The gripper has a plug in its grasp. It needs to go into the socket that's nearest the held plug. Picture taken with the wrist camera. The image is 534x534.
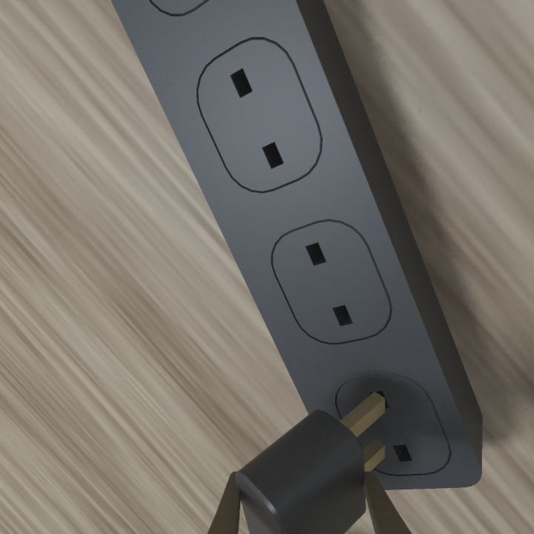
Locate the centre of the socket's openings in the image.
(391, 427)
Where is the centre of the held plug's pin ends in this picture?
(380, 424)
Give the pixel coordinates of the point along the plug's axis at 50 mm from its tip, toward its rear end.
(263, 531)
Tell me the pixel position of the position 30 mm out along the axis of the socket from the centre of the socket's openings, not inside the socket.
(373, 496)
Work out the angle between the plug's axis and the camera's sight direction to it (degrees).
60 degrees
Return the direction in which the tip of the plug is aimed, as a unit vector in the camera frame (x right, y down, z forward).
[0.76, -0.42, 0.49]
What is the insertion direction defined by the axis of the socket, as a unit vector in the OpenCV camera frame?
[0.39, -0.38, 0.84]
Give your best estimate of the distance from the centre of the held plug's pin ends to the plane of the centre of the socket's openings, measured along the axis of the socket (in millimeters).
6.2 mm
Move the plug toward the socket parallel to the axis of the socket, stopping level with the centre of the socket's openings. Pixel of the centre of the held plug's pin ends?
(384, 412)
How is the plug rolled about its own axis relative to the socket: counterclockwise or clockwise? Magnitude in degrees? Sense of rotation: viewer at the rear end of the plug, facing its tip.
clockwise, 25 degrees
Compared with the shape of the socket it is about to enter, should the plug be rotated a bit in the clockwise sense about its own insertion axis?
No
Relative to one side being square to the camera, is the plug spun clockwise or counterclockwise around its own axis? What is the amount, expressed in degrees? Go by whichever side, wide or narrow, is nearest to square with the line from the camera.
counterclockwise, 28 degrees
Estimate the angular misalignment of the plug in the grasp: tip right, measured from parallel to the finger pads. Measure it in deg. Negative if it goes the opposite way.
50
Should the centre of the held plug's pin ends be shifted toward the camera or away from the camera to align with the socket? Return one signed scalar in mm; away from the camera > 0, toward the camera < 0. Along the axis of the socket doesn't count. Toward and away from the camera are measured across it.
4.9
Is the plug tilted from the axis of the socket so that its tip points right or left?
right
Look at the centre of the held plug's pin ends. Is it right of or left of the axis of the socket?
left
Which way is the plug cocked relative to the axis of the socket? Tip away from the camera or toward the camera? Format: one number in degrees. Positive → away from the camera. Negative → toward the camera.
-14
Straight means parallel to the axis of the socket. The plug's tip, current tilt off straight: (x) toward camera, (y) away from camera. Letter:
x
